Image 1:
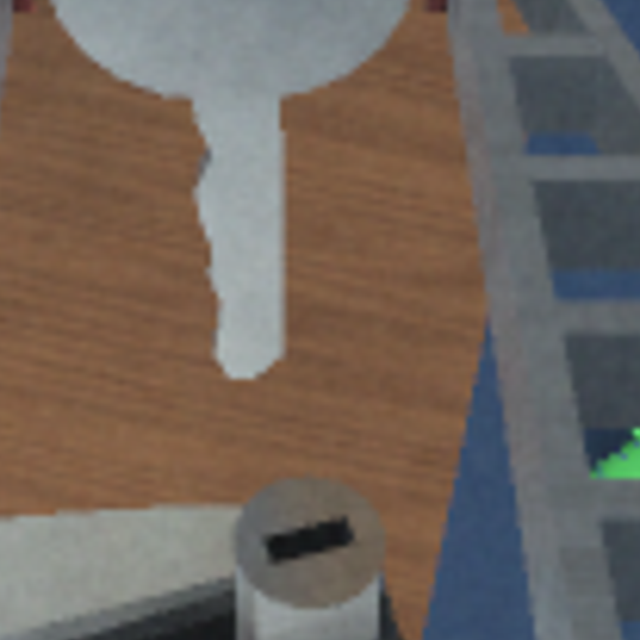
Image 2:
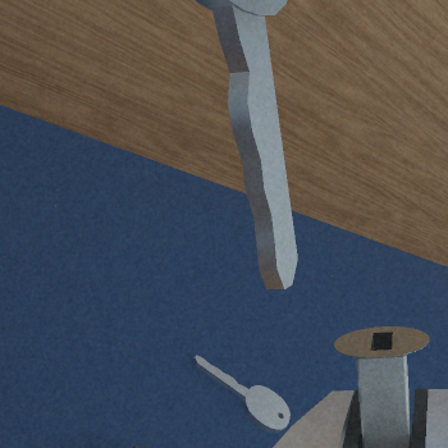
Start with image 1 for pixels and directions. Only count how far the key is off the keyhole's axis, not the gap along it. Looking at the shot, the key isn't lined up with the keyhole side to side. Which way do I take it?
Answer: Right
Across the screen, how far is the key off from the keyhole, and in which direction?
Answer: 6.2 mm to the left
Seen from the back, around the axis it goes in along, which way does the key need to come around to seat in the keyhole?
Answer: Counterclockwise
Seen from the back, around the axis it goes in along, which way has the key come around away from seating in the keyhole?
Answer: Clockwise
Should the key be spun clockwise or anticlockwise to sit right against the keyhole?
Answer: anticlockwise
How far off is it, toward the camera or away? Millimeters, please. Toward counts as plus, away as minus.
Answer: -11.4 mm
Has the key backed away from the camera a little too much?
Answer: Yes
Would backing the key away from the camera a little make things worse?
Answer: Yes
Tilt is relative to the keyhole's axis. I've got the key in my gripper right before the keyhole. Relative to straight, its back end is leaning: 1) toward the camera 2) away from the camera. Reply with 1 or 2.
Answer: 2
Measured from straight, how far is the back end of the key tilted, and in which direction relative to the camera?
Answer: 2°, away from the camera
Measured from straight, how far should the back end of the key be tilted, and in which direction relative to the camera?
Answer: 2°, toward the camera
